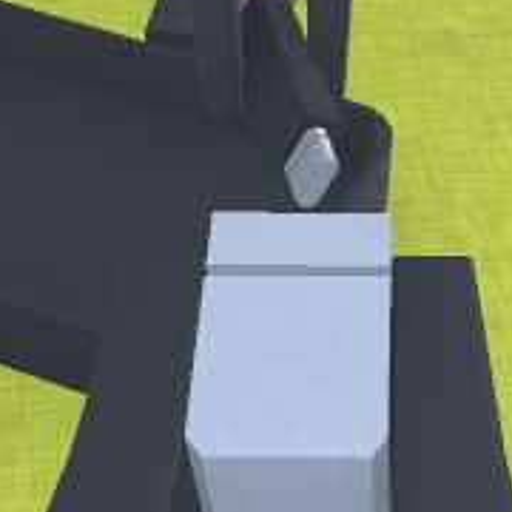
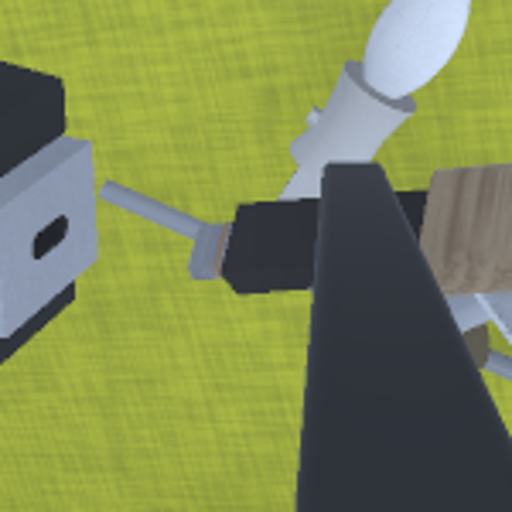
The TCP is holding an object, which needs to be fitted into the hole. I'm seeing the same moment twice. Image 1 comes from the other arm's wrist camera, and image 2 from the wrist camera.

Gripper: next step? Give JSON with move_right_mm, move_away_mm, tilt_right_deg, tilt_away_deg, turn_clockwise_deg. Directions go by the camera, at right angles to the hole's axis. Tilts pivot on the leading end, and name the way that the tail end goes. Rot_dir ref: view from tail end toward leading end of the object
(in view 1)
{"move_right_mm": -0.2, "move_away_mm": -3.5, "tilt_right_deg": 17, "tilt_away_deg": -3, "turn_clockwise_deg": 31}
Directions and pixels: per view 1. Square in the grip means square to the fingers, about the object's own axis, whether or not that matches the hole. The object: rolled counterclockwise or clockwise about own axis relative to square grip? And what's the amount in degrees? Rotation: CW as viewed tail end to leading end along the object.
counterclockwise, 31 degrees
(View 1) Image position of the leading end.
(317, 184)
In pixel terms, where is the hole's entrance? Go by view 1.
(308, 287)
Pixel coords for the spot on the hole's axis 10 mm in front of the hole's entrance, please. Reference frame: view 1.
(314, 206)
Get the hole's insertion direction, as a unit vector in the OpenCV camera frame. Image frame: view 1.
[-0.01, 0.80, -0.60]
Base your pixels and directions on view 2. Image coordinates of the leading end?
(198, 252)
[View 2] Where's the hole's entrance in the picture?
(50, 237)
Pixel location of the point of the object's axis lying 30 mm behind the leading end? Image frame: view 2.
(460, 230)
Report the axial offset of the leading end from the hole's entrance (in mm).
16.5 mm
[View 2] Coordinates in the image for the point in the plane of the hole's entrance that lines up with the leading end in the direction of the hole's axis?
(67, 222)
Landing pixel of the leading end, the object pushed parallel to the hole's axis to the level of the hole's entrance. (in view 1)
(309, 311)
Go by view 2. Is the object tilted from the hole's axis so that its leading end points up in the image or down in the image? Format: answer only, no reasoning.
down
